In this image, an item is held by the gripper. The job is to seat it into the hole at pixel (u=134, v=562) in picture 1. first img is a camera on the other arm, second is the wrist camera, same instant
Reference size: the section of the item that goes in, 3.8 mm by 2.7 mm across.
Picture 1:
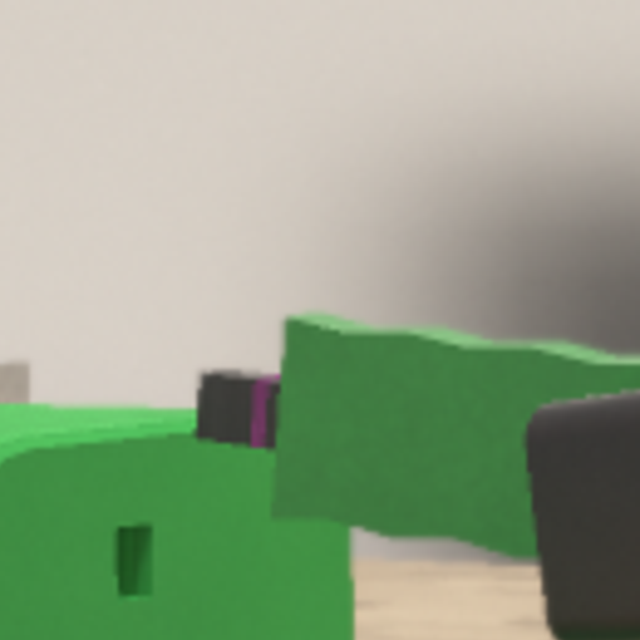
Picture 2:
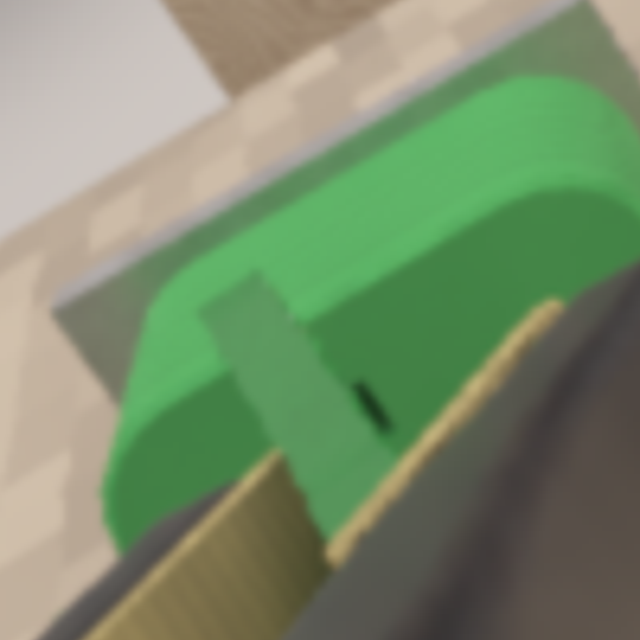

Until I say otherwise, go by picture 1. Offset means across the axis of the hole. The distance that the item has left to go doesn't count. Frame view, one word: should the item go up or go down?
down

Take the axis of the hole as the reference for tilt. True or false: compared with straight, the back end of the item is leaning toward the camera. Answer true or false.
false

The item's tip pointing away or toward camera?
toward

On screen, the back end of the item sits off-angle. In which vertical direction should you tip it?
Up

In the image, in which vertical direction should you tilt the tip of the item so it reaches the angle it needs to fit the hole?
Down

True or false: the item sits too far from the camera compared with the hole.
False
